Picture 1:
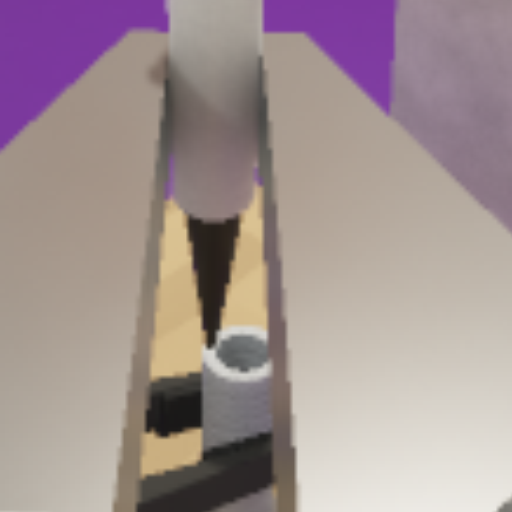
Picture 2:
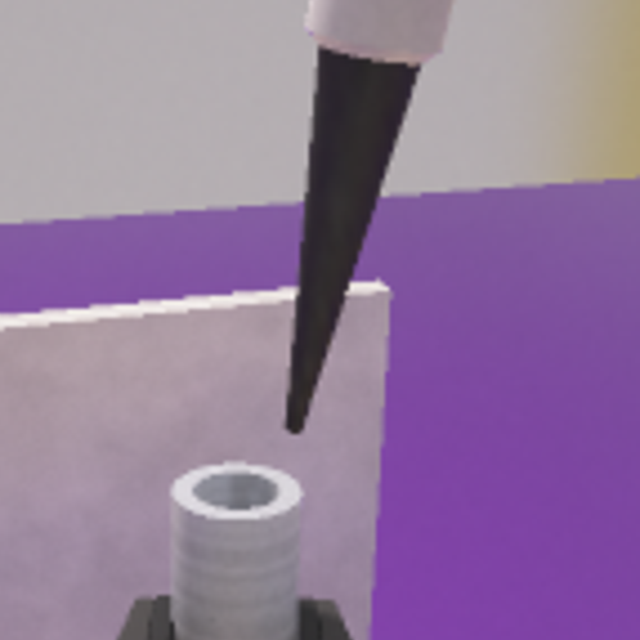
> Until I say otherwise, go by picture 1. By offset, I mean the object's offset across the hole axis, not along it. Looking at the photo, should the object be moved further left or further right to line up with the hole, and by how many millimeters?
Further right, 5 mm

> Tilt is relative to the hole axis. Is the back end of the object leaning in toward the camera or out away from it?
toward

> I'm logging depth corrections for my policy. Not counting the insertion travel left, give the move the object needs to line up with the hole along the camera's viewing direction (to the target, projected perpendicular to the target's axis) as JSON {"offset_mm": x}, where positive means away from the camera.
{"offset_mm": 9}
